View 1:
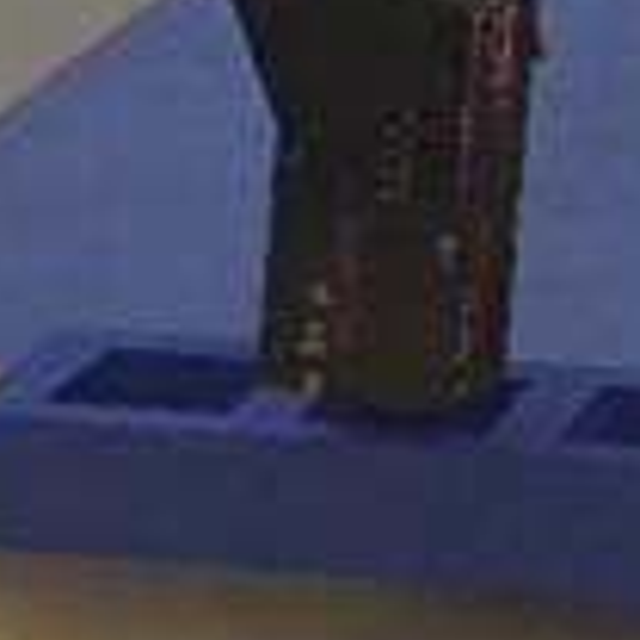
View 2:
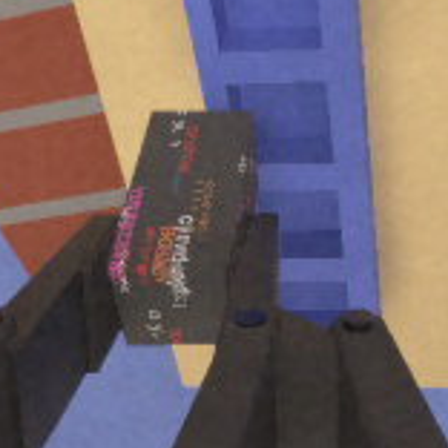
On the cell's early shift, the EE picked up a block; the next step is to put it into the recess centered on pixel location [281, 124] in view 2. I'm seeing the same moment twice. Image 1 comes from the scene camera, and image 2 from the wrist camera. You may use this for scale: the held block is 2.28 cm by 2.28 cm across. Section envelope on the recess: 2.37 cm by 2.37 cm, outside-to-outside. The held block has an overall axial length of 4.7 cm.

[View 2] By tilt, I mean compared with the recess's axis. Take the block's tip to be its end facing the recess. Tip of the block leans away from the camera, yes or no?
No

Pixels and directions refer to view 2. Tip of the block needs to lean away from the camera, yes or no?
Yes

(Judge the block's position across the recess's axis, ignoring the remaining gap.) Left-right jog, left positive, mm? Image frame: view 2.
-15.4 mm

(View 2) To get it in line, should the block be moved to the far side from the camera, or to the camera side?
To the camera side, 6.7 mm.

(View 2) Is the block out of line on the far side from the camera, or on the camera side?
On the far side from the camera, 6.7 mm.

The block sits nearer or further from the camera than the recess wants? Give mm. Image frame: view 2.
Further, 6.7 mm.

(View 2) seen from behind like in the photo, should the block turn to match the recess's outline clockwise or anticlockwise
anticlockwise

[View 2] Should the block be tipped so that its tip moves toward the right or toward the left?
Its tip should move toward the right.
